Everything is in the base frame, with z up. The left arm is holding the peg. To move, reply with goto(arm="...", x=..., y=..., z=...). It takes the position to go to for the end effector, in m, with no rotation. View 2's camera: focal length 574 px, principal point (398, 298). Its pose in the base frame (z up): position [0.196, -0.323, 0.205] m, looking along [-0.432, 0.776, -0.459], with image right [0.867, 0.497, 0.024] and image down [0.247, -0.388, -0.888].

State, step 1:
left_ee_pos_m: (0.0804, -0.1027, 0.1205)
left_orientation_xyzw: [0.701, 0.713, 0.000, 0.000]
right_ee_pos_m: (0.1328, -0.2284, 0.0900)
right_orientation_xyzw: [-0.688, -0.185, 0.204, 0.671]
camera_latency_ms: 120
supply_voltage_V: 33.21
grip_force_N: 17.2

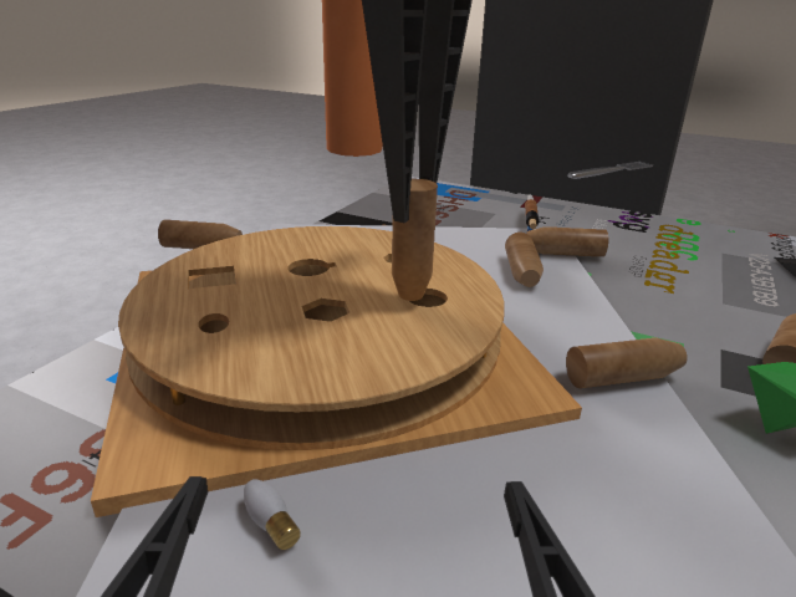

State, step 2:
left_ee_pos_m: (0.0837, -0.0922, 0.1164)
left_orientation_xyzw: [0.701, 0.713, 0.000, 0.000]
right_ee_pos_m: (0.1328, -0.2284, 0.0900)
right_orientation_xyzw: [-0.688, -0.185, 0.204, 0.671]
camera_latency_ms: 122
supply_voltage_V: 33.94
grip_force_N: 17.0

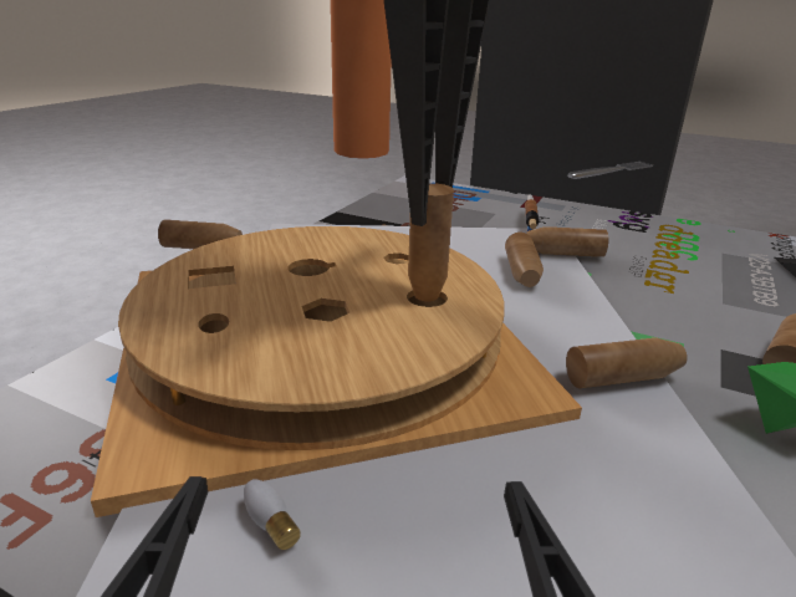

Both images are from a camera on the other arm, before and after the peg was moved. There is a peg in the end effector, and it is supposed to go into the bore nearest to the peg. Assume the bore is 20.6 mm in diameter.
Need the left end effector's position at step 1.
(0.0804, -0.1027, 0.1205)
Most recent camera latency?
122 ms
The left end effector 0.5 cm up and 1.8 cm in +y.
goto(arm="left", x=0.0837, y=-0.0742, z=0.1214)
